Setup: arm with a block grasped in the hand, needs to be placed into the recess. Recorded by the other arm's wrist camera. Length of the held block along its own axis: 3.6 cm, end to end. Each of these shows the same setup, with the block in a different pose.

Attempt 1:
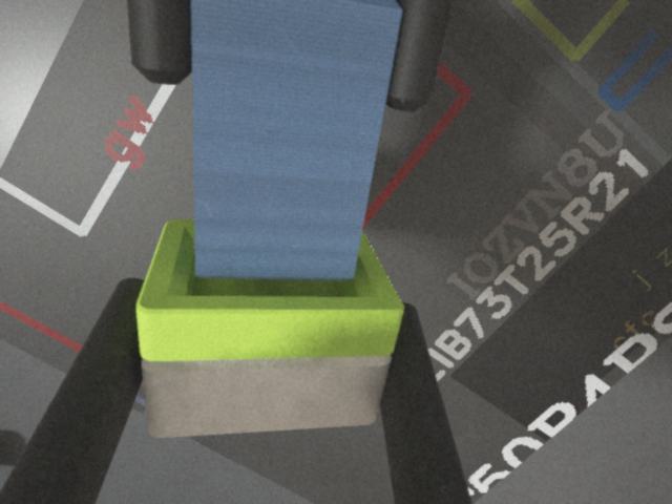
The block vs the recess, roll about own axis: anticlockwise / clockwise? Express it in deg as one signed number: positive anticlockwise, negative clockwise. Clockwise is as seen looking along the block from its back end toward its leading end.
0
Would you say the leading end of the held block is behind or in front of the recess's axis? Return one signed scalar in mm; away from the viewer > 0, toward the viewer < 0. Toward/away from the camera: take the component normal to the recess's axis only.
0
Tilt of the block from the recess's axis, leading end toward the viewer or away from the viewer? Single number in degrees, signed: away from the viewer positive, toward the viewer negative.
0
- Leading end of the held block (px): (274, 258)
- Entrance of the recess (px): (273, 259)

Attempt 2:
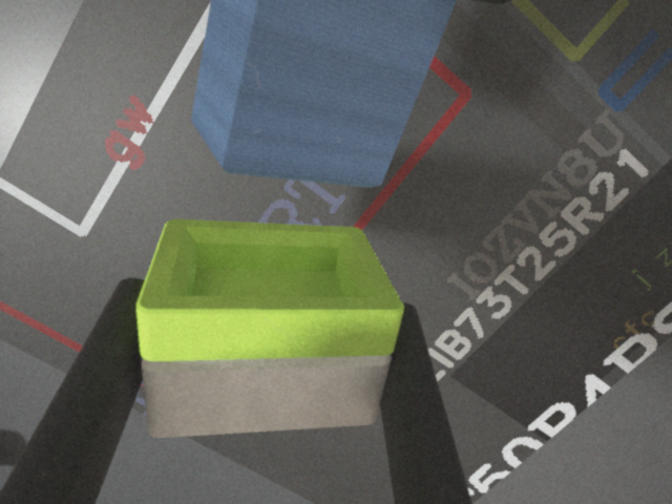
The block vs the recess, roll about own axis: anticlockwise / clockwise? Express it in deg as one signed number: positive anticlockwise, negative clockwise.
19
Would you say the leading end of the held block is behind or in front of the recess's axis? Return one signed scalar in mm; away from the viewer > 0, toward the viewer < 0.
-2
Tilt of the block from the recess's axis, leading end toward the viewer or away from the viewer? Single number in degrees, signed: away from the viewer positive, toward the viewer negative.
3
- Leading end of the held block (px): (286, 160)
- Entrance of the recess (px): (273, 259)
